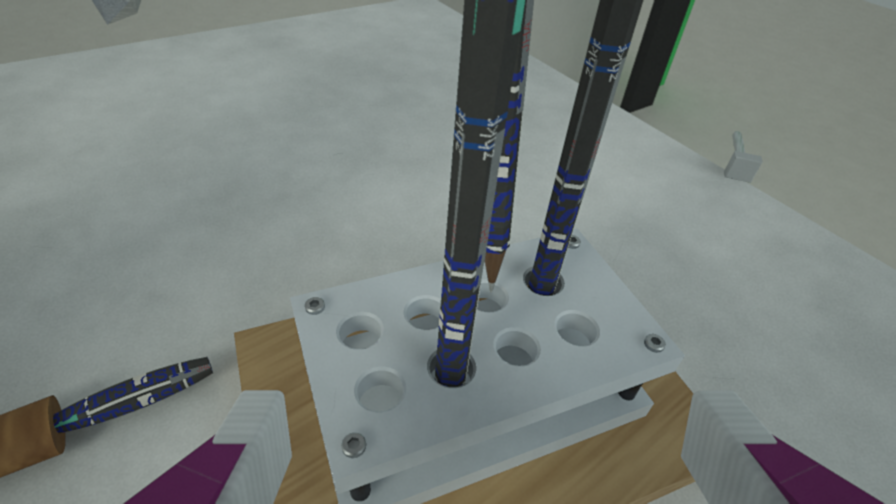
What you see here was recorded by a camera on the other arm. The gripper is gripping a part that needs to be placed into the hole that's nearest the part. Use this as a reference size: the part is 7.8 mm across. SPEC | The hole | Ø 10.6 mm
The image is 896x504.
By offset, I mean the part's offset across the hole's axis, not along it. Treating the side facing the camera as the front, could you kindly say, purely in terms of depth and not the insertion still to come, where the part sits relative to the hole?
Behind it
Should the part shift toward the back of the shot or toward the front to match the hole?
Toward the front
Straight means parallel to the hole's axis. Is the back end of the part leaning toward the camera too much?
No
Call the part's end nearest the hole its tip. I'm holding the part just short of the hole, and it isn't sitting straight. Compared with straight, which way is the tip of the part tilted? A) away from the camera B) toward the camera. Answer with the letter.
B
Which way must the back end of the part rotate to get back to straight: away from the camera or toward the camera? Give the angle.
Toward the camera, 3°
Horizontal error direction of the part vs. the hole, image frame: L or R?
R
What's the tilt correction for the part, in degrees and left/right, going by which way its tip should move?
4° left
